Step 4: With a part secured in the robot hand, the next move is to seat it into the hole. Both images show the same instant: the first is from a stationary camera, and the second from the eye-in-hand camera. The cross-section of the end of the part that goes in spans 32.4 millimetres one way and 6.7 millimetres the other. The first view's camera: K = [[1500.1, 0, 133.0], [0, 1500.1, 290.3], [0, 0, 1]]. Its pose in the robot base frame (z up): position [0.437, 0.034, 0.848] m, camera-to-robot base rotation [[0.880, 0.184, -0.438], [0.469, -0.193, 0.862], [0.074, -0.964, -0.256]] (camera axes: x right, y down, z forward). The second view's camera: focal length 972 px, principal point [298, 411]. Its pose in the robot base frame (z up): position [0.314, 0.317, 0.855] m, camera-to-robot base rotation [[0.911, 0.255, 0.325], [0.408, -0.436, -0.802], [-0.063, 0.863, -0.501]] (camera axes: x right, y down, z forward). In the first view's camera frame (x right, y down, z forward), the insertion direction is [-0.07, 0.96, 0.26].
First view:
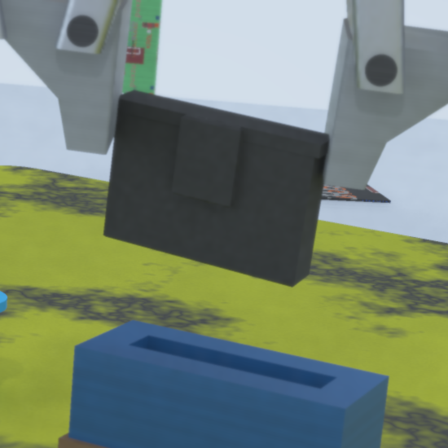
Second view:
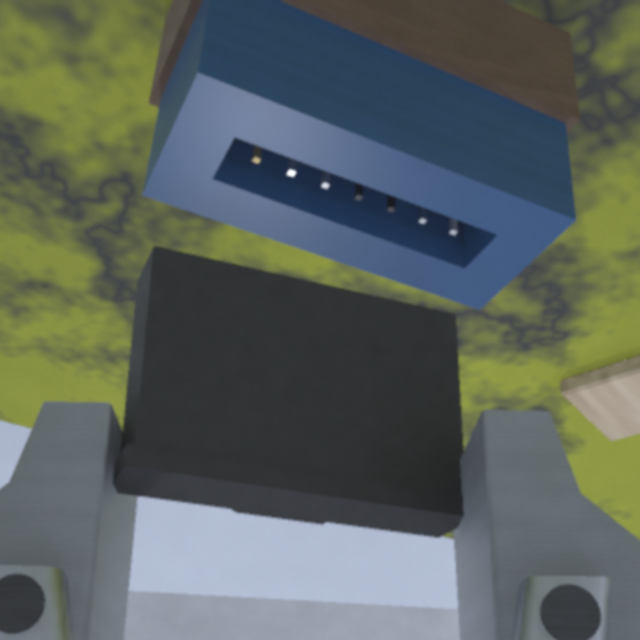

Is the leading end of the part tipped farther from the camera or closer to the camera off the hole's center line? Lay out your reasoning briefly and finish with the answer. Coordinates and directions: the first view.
If it were straight, the part would be seen about 77° from end-on
It's seen about 71° from end-on
Its tail end leans 77 - 71 = 6° closer to the camera, so its leading end points farther from the camera
=> Farther

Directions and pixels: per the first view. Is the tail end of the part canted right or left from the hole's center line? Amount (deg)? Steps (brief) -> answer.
Leading end at [204, 256]
20 mm back along its center line: [221, 132]
If it were straight, that would be at [215, 129]
The difference has a component of 6.2 px right
At about 6.59 px/mm, that's 6.2 / 6.59 = 0.9 mm
Its tail end leans asin(0.9 / 20) = 3° that way, so its leading end points left
=> Right, 3°

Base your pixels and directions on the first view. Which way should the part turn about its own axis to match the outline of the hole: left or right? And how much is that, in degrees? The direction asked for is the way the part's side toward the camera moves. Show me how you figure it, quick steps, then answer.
Across its leading end, its midline runs from [112, 231] to [301, 282]
Matched to the hole, that would run from [114, 230] to [299, 283]
So it's rolled about 2° right
=> Left, 2°

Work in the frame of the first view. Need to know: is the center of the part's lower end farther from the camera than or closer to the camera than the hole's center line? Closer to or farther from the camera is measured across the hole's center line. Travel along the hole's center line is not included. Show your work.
The first view: leading end at [204, 256], hole at [230, 360]
The second view: leading end at [300, 295], hole at [358, 207]
Let g be the gap along the axis, d the offset away from the first view's camera, and s the offset to the right in the first view
s ≈ -5.6 mm
In the first view it looks 15.8 mm out along the axis: 0.96 g + 0.3 d = 15.8
In the second view it looks 9.0 mm out along the axis: 0.74 g - 0.67 d + 0.02 s = 9.0
Solving: g = 15.4 mm, d = 3.4 mm
=> Farther

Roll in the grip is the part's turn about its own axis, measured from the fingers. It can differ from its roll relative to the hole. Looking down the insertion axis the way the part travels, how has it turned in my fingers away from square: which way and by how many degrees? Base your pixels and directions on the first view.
Clockwise, 21 degrees

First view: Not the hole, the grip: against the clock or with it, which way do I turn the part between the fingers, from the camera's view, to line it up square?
against

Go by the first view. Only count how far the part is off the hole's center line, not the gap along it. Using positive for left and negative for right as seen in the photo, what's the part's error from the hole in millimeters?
+5.6 mm

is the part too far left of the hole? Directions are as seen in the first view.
yes
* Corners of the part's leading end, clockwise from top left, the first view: [102, 236], [121, 226], [308, 276], [293, 288]
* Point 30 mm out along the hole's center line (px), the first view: [248, 171]
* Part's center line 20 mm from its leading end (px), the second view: [297, 479]
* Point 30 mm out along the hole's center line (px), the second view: [348, 440]
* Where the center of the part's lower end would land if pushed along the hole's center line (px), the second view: [309, 183]
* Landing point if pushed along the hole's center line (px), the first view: [195, 350]

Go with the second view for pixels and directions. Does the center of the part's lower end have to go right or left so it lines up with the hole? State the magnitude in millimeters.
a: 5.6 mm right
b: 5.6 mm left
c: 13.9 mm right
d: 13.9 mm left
a

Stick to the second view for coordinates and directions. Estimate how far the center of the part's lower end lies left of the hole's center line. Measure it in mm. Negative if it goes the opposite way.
5.6
